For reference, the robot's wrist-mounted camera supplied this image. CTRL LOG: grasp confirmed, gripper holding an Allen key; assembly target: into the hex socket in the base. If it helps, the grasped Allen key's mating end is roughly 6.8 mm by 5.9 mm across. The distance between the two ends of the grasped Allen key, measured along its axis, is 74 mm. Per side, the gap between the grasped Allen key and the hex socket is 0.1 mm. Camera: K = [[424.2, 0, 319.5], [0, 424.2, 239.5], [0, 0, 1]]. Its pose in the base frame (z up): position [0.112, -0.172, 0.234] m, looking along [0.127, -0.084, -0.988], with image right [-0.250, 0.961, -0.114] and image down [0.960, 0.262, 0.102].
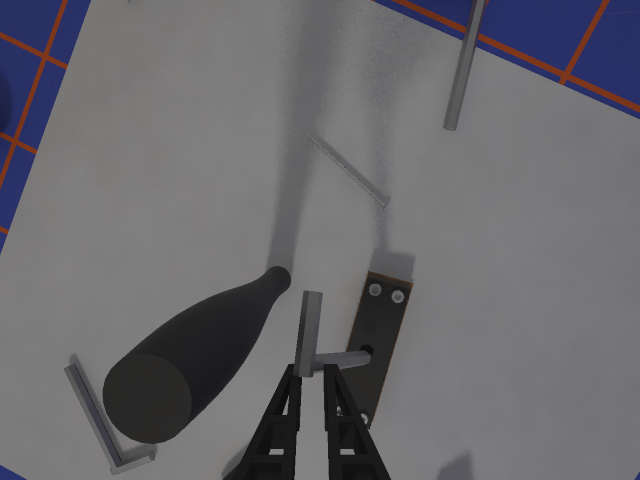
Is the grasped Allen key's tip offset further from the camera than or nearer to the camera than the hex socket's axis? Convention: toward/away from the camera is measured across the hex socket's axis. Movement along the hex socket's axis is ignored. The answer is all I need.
nearer

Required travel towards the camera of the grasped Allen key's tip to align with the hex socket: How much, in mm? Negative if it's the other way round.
-4.5

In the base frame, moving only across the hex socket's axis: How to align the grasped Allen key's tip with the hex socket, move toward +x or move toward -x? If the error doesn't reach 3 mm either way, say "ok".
+x

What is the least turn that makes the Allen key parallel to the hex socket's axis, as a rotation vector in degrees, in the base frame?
[-16, 13, 1]

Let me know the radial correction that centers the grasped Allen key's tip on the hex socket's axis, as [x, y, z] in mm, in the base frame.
[4.4, 0.4, 0.0]

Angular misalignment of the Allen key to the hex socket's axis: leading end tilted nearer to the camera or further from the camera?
further

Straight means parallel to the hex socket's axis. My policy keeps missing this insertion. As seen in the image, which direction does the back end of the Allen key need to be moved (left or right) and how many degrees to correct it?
Right, 15 degrees

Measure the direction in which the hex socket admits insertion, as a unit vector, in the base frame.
[0.00, 0.08, -1.00]

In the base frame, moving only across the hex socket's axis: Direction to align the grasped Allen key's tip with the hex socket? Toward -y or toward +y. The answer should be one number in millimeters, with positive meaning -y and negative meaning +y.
-0.4

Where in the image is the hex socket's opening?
(366, 350)

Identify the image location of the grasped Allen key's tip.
(364, 357)

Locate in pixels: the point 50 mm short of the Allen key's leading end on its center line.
(326, 362)

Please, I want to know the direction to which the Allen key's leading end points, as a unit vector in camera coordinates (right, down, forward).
[0.38, 0.21, 0.90]

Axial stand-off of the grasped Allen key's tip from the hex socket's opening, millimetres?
22.5 mm

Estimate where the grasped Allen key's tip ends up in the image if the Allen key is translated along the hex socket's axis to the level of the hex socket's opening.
(368, 342)

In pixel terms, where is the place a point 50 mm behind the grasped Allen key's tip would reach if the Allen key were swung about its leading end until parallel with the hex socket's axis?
(353, 405)
